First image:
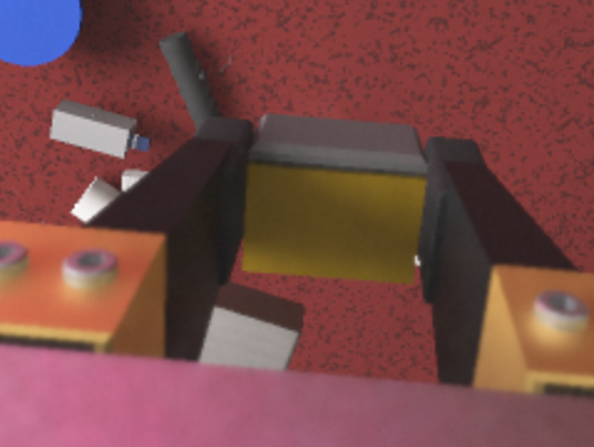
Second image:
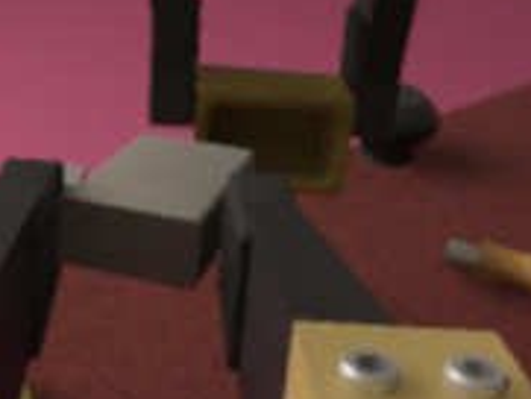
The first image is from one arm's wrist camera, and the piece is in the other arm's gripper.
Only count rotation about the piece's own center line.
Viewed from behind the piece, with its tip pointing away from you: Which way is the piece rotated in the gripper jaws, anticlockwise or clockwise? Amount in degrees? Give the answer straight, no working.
0°
